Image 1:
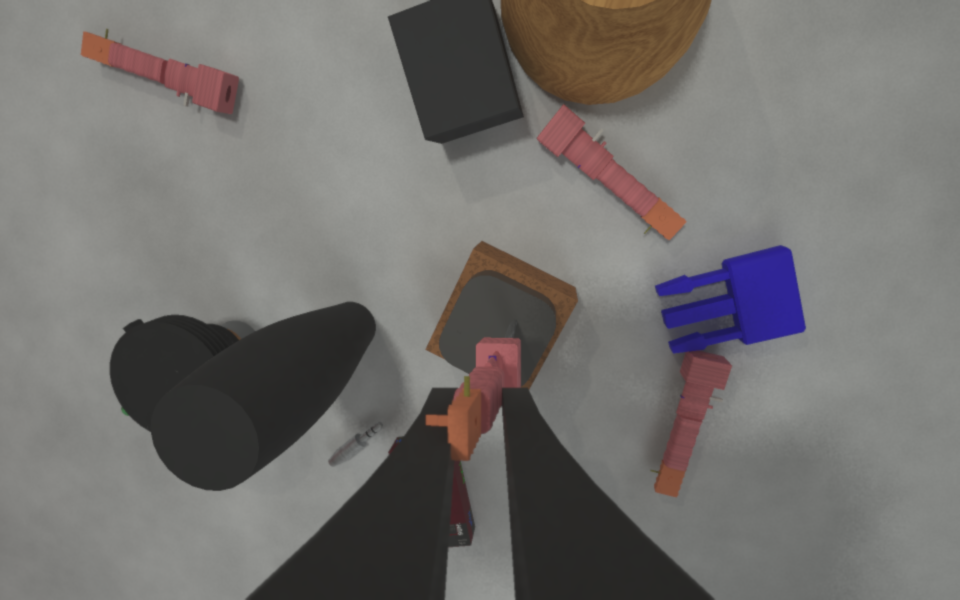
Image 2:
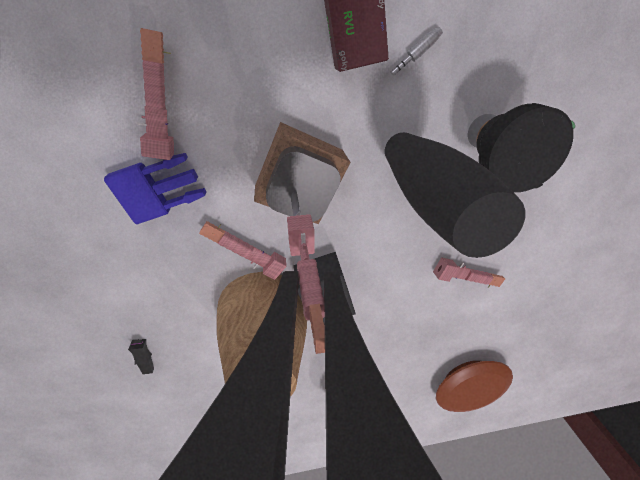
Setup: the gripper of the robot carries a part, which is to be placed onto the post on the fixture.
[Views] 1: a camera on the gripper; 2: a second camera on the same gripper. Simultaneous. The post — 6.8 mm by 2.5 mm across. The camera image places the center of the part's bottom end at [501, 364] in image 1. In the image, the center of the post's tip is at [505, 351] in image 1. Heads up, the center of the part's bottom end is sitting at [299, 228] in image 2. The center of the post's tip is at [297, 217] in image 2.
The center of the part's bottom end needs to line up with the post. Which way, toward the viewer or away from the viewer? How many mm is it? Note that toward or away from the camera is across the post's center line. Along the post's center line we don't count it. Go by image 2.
0 mm
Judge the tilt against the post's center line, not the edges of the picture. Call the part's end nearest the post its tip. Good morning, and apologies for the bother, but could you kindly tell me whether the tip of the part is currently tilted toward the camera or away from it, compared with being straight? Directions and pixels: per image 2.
Toward
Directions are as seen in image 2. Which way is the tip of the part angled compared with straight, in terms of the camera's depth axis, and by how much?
Toward the camera, 9°
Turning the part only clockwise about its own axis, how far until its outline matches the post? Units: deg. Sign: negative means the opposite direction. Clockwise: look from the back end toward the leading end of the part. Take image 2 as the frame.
27
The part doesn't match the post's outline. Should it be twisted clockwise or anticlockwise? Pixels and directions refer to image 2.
clockwise
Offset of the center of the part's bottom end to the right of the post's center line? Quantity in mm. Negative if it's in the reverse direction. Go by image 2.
0
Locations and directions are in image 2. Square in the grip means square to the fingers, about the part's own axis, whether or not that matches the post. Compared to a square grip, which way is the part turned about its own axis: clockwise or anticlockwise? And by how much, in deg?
0°
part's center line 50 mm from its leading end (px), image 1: [472, 410]
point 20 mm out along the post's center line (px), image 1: [499, 374]
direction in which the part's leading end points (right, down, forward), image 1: [0.16, -0.08, 0.98]
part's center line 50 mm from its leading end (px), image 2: [314, 309]
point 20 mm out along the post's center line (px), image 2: [300, 237]
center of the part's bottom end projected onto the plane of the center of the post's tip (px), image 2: [297, 217]
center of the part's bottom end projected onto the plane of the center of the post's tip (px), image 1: [504, 351]
